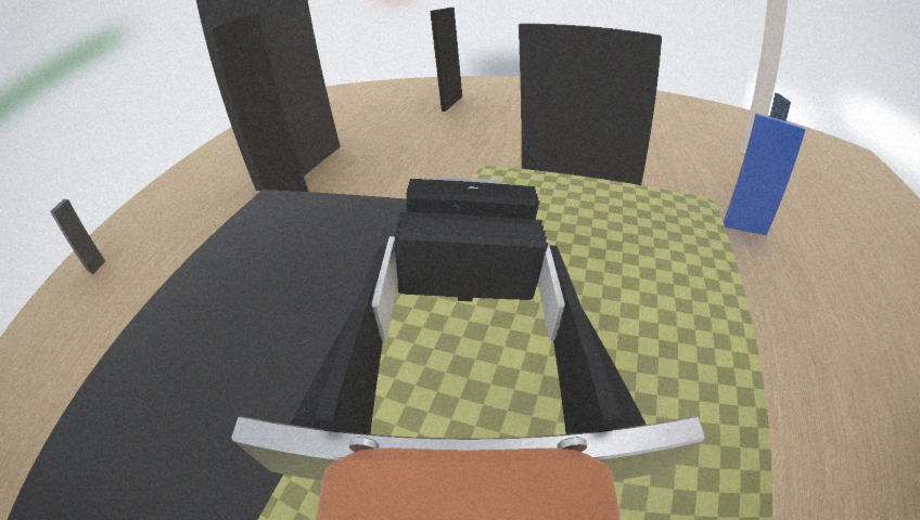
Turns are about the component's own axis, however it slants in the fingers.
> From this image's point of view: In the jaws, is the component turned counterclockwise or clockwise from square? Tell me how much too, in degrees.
4° clockwise
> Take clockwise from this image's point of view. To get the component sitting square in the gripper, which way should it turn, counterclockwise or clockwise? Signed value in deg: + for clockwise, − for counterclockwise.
-4
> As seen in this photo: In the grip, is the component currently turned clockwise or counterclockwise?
clockwise
